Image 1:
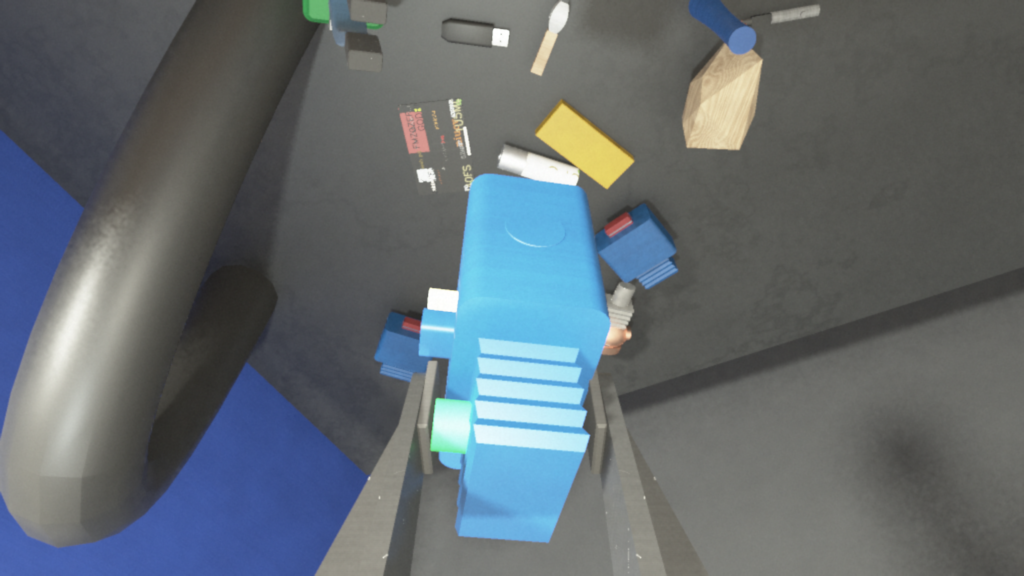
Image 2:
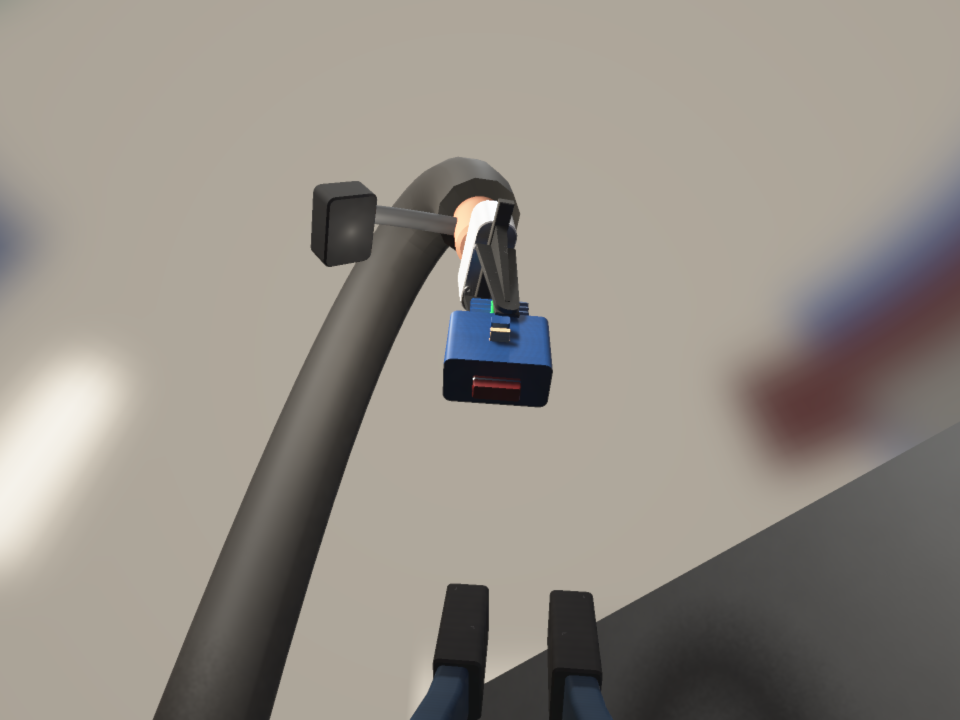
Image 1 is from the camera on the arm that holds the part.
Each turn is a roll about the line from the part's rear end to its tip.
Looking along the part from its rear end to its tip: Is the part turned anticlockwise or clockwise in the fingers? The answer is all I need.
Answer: Clockwise
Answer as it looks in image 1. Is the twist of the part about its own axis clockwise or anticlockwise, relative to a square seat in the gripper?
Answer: Clockwise
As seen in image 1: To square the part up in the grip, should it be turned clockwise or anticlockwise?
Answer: Anticlockwise
